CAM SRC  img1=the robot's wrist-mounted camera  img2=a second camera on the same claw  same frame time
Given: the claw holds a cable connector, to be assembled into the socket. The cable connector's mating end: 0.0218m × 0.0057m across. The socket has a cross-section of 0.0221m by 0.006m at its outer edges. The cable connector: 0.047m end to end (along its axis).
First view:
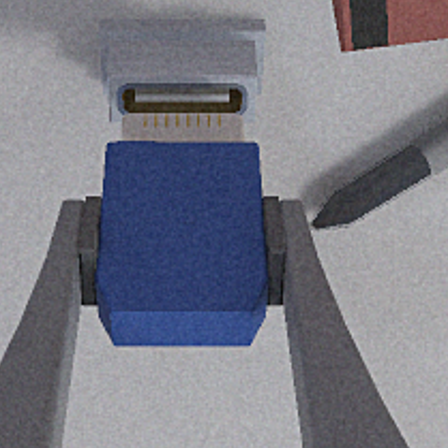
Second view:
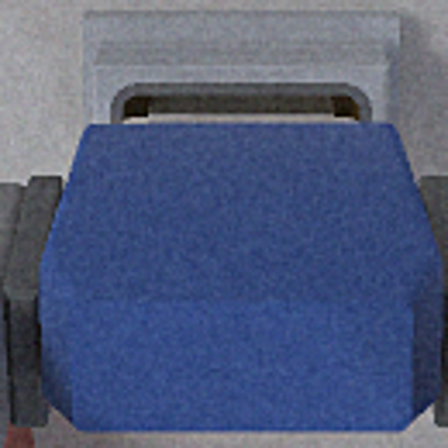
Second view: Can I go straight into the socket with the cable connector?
Yes. It's lined up and straight, so push it straight in.
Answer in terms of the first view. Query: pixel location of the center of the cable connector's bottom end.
(182, 124)
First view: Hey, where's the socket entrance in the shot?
(182, 100)
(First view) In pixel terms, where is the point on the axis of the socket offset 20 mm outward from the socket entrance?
(182, 173)
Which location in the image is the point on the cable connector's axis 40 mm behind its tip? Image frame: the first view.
(182, 292)
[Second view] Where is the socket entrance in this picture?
(241, 125)
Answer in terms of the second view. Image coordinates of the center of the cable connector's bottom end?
(240, 147)
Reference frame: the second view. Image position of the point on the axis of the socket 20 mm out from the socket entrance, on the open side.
(241, 192)
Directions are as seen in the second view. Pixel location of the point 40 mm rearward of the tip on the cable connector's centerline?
(241, 321)
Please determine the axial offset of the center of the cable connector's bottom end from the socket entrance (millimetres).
7.0 mm
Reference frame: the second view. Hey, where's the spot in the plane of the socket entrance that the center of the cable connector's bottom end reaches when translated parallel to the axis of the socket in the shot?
(240, 126)
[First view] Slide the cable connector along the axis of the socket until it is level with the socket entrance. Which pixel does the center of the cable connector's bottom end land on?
(182, 100)
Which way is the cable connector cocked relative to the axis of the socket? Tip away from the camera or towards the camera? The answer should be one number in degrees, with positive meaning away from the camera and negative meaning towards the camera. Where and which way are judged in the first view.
0
